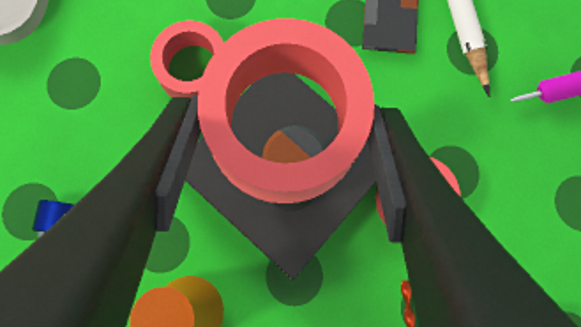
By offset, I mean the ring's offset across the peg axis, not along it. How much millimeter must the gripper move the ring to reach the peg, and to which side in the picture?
4.1 mm to the right
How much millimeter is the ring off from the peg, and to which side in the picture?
4.1 mm to the left
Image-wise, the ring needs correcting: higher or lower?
Higher
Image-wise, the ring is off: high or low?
Low
